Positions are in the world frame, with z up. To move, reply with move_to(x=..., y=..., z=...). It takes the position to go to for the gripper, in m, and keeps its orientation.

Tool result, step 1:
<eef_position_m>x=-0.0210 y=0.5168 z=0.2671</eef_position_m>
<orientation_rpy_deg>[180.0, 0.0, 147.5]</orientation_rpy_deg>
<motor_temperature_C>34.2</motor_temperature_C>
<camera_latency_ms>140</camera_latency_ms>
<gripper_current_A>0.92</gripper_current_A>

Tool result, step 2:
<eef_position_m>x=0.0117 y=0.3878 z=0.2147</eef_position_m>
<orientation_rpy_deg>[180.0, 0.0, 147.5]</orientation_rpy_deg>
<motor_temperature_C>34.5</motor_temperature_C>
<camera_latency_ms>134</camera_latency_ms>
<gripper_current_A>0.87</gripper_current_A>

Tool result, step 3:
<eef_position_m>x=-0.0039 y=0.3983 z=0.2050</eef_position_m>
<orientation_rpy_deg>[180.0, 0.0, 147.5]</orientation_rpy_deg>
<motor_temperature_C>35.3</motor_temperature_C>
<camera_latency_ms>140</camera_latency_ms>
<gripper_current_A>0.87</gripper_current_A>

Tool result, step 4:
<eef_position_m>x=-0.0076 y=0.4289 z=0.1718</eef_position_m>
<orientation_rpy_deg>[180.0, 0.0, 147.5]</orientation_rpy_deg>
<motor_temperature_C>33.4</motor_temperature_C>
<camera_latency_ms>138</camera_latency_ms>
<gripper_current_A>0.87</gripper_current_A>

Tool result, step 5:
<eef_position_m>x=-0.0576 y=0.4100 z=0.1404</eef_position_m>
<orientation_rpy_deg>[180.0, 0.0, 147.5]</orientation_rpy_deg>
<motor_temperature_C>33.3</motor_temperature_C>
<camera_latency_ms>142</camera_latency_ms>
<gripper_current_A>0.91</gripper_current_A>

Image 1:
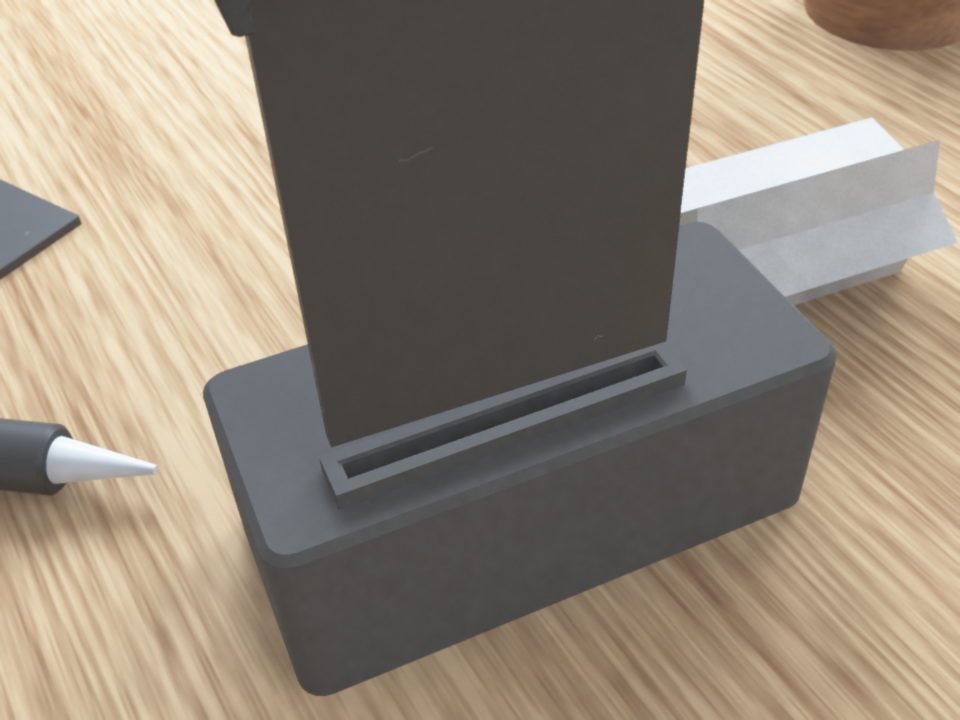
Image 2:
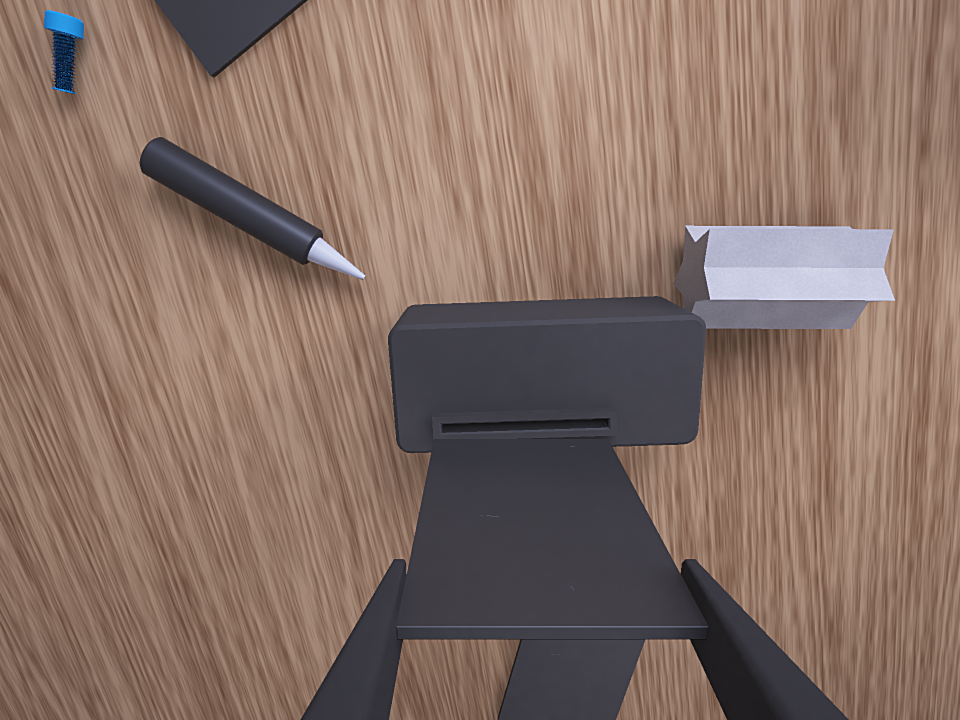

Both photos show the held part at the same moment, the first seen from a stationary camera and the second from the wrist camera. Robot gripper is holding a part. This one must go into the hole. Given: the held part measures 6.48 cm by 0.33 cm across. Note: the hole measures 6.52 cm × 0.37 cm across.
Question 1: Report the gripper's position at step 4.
x=-0.0076 y=0.4289 z=0.1718
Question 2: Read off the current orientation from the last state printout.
[180.0, 0.0, 147.5]
